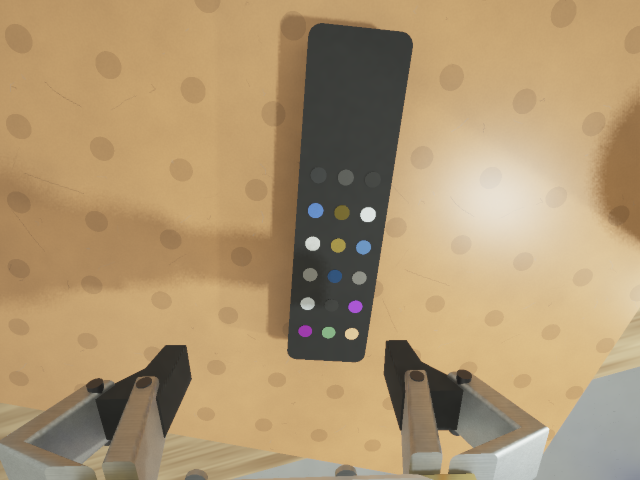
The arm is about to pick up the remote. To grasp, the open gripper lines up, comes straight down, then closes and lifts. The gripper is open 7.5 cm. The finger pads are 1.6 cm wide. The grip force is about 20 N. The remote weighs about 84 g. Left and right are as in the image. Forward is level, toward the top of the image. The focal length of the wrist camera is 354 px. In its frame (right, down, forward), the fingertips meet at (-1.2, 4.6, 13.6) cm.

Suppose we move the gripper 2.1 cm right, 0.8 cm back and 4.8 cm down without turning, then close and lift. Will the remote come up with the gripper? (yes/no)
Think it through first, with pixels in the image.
Open fingertips: (261, 313) and (405, 311)
Their height above the table: 1.1 cm
Way in: clear.
The fingers overlap it by 0.5 cm from their tips.
Width at the pads: 4.1 cm
Once gripped, the pads press on it about 5° from head-on.
Weight: about 84 g
Center of mass: (339, 216), 5.1 cm horizontally from the middle of where it's gripped
The pads can hold that.
Answer: yes
